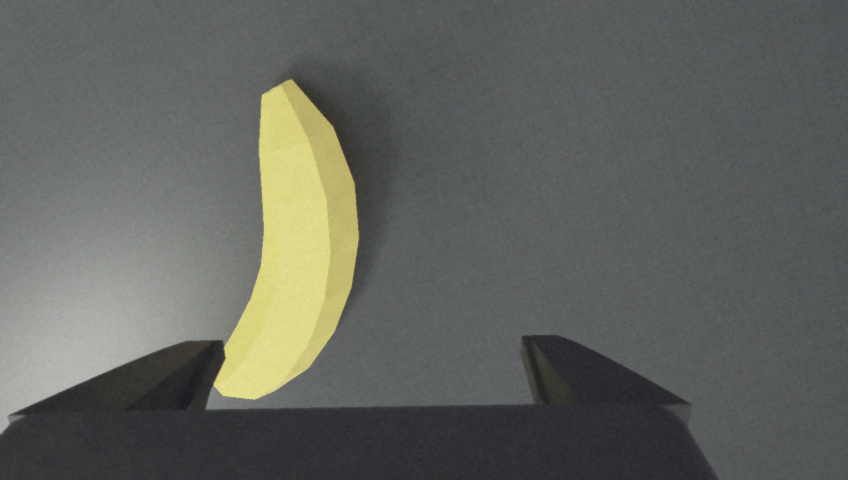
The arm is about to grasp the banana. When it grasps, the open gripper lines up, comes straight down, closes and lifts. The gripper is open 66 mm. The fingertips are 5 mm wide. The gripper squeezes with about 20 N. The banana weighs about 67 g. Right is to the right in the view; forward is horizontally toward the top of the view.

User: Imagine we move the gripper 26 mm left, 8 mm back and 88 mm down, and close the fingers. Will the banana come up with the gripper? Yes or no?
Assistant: Yes
